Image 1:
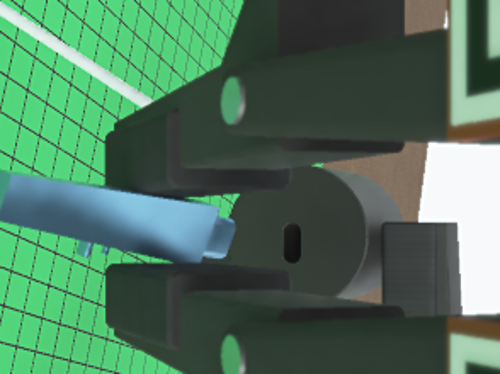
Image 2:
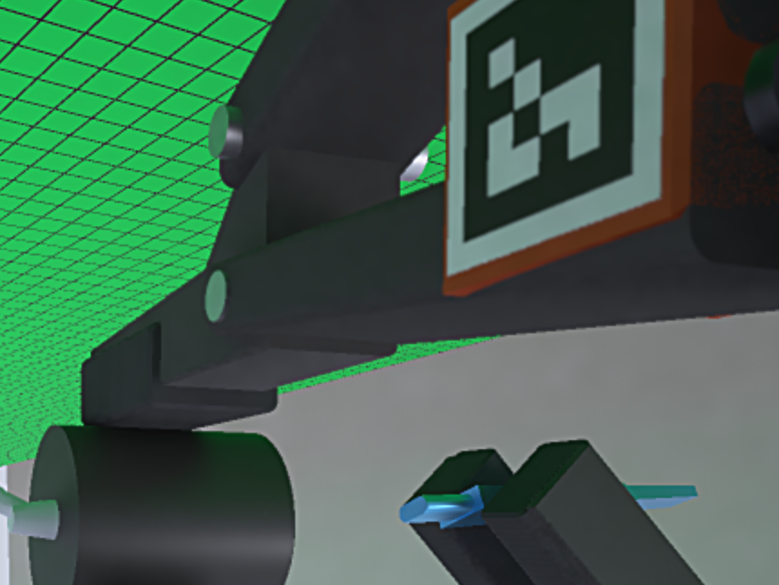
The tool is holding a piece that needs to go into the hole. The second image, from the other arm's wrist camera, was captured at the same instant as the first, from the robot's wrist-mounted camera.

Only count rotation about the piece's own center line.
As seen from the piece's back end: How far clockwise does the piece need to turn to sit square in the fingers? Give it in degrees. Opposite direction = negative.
-19

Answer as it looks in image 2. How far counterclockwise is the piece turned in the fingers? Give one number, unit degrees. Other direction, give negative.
+19

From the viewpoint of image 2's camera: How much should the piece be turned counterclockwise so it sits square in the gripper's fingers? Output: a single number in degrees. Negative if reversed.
-19
